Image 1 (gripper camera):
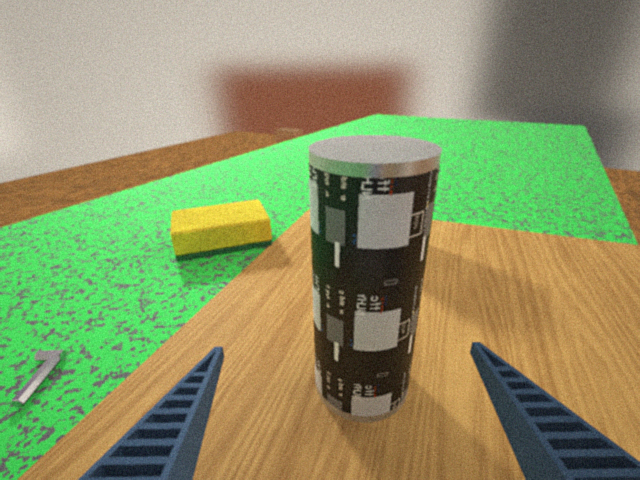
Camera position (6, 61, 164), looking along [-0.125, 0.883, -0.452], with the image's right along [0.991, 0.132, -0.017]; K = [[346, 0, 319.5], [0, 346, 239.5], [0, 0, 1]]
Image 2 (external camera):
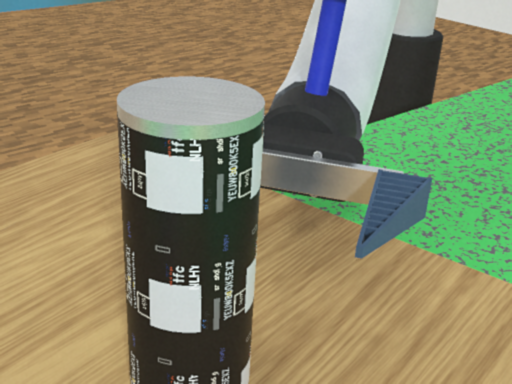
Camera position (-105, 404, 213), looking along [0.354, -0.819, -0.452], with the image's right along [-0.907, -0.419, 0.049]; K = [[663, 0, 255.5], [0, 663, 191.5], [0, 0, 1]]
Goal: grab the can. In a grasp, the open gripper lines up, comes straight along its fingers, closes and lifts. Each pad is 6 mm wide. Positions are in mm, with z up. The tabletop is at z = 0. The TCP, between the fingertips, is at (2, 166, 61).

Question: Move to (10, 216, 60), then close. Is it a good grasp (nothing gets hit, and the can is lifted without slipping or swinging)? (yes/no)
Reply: yes
